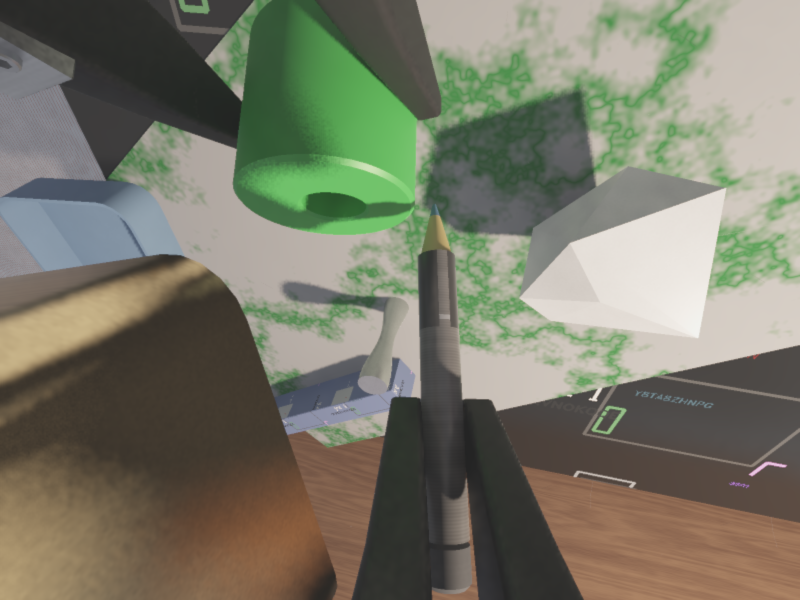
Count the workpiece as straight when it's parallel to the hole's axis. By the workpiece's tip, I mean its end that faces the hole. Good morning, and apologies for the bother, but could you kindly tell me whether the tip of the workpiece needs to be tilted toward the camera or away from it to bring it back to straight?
Toward
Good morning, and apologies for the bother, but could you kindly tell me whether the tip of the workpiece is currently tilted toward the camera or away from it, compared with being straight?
Away
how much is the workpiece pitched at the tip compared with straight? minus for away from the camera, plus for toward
-6°
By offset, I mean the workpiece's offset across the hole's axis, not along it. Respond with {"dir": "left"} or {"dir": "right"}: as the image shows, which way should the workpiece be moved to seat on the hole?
{"dir": "left"}
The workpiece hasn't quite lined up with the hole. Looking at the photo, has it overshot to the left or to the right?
It has overshot to the right.
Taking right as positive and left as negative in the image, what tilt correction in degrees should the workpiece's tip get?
2°
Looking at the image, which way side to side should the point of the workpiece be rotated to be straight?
Right
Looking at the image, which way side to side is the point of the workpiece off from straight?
Left
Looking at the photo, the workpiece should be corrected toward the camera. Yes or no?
No
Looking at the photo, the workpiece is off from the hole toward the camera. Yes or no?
Yes
